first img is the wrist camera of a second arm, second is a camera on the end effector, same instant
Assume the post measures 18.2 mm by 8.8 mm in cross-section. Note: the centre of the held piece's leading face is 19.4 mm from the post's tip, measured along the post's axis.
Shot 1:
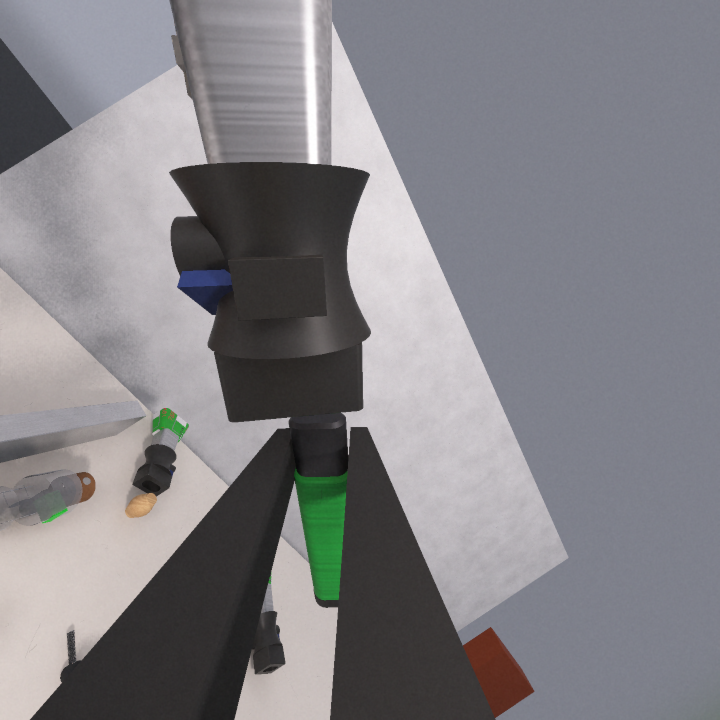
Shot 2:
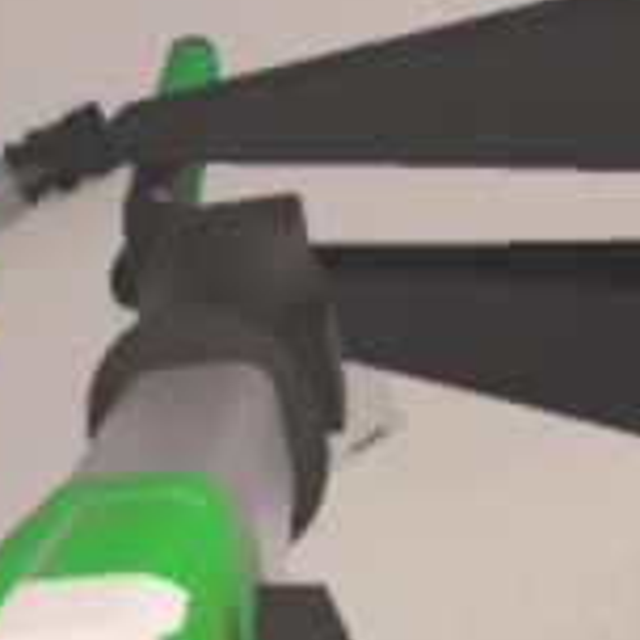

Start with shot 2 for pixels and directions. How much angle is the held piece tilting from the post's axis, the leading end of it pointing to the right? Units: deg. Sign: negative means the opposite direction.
5
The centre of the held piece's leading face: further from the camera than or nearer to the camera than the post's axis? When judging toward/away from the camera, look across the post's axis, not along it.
nearer
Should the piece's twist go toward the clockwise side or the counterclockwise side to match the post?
clockwise
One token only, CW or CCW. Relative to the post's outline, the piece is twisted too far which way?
CCW
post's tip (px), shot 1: (317, 416)
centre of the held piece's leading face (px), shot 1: (299, 395)
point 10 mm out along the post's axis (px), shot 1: (314, 390)
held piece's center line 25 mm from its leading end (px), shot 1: (287, 290)
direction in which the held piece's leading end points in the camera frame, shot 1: [0.02, 0.92, 0.39]
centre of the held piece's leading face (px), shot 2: (252, 291)
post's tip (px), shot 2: (150, 242)
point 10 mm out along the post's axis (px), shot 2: (143, 266)
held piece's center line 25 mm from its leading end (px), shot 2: (230, 366)
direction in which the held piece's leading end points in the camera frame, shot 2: [0.12, -0.41, 0.91]
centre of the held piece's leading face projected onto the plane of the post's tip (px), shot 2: (255, 243)
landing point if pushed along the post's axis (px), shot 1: (307, 455)
